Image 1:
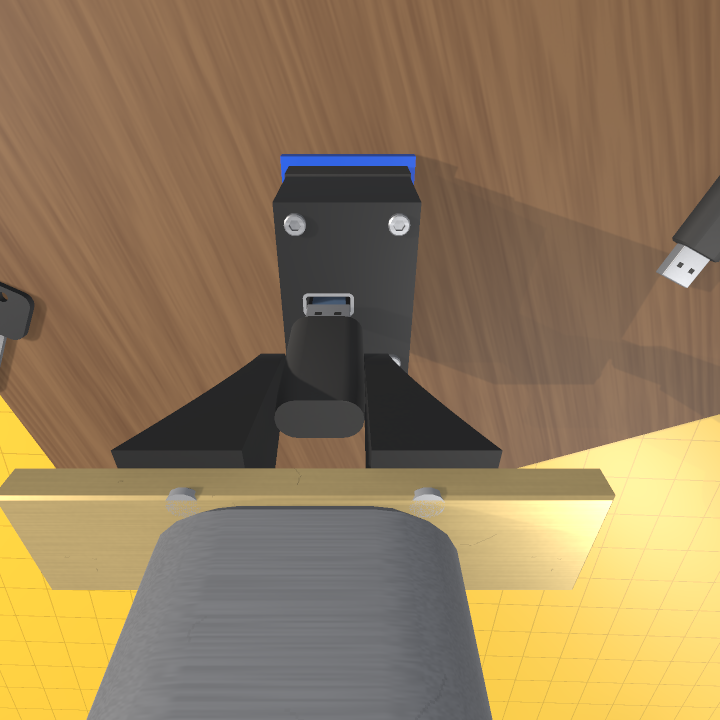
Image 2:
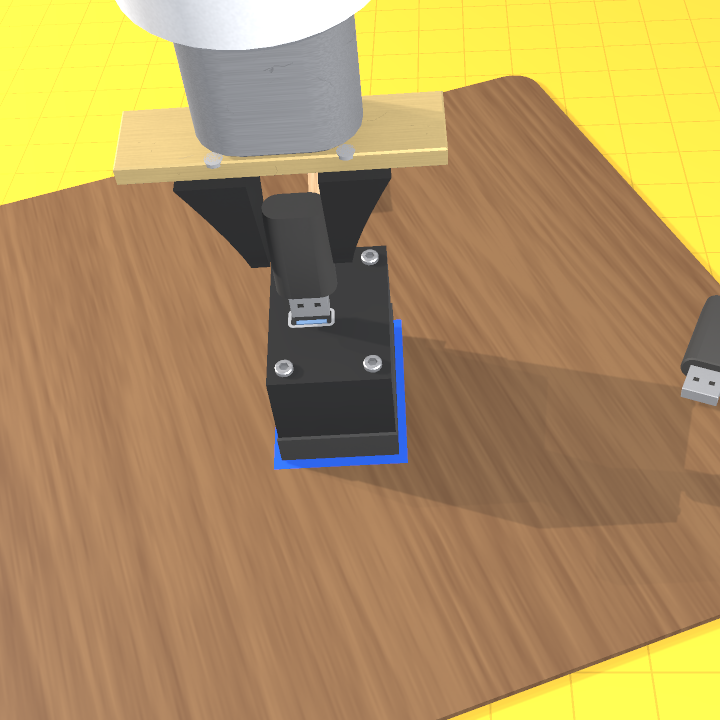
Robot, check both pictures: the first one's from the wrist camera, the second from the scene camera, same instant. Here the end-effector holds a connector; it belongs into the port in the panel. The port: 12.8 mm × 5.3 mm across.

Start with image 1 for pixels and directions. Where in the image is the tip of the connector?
(329, 311)
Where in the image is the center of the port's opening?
(328, 304)
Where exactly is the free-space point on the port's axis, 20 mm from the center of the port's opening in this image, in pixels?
(325, 340)
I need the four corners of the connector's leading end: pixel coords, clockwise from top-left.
(307, 304), (350, 304), (350, 318), (308, 318)
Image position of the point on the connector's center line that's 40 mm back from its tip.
(321, 398)
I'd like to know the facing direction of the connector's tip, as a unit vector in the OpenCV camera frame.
[0.00, -0.56, 0.83]
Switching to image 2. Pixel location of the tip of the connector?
(311, 311)
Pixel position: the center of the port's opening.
(311, 317)
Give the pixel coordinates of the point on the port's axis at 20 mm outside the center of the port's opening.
(304, 276)
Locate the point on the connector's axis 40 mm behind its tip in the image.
(296, 223)
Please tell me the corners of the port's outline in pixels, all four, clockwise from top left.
(291, 312), (331, 310), (331, 323), (291, 325)
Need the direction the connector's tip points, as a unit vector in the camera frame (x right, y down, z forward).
[0.07, 0.60, 0.80]
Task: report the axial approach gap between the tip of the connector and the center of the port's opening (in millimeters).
3.6 mm
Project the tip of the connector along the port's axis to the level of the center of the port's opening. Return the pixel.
(312, 318)
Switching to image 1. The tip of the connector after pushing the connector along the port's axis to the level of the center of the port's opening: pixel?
(329, 305)
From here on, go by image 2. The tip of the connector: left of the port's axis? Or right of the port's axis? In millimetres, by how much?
right, 0.3 mm
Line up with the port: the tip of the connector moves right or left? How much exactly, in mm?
left, 0.3 mm
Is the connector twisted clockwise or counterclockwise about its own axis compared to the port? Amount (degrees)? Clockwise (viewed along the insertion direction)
0°
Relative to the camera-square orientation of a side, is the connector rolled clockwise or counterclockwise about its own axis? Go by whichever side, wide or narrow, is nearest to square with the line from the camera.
clockwise
